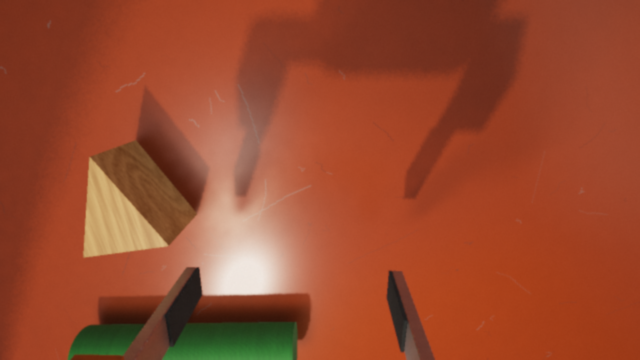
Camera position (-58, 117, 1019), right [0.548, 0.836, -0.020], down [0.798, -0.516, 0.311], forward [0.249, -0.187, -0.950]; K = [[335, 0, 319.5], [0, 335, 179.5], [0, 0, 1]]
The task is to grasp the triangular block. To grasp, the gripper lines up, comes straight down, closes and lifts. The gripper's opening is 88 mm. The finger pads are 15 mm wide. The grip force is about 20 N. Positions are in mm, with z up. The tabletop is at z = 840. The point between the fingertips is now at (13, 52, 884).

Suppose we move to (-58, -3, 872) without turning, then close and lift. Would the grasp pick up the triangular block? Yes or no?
Yes
